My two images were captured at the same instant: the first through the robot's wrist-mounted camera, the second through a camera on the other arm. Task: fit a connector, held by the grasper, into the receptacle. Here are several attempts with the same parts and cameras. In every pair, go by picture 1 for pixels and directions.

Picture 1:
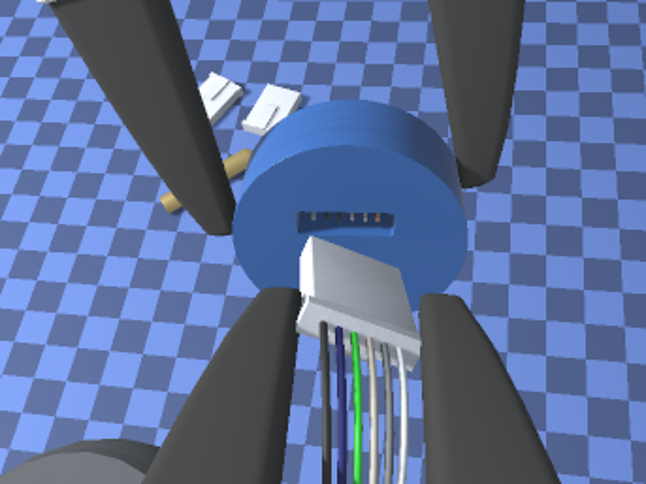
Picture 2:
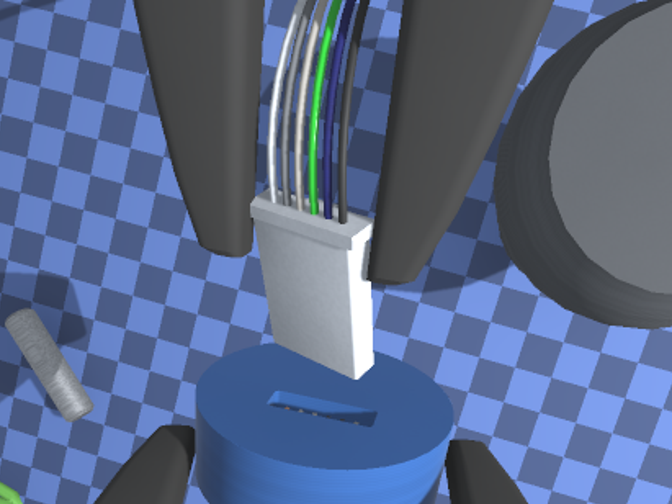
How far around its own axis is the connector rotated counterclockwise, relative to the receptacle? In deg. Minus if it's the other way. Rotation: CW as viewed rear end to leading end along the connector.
-24
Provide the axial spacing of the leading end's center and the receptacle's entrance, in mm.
10 mm

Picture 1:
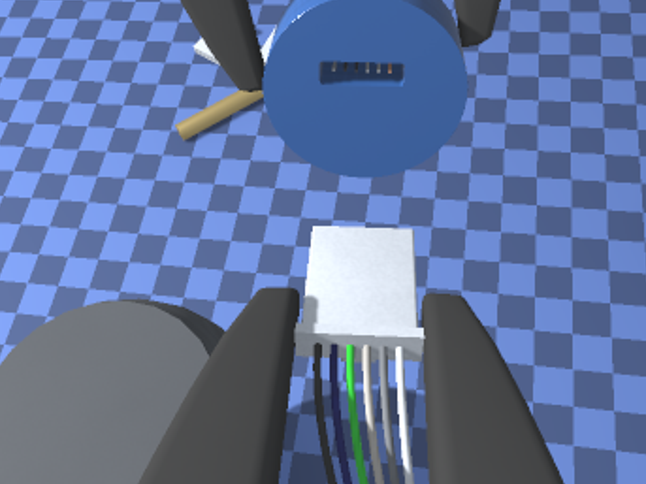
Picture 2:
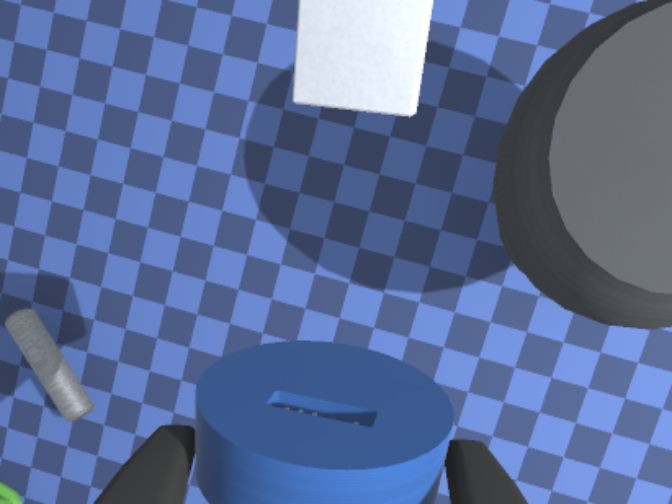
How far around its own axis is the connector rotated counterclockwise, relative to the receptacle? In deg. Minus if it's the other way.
0
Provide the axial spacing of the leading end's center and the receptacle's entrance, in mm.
47 mm

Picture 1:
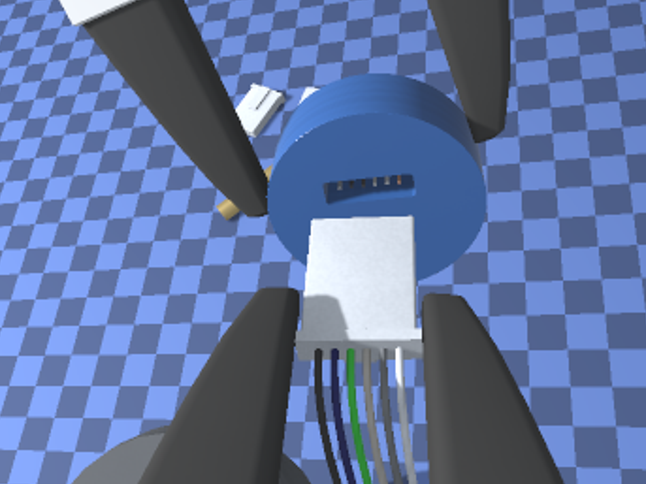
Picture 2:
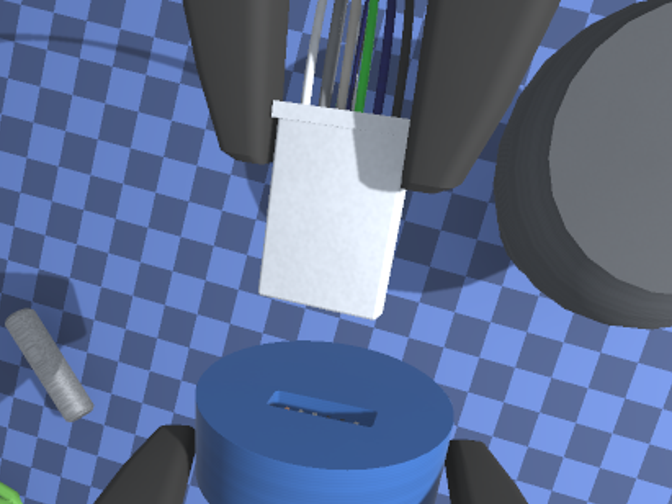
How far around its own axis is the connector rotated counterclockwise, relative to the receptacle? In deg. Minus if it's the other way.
-4
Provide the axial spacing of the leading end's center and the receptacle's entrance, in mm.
22 mm
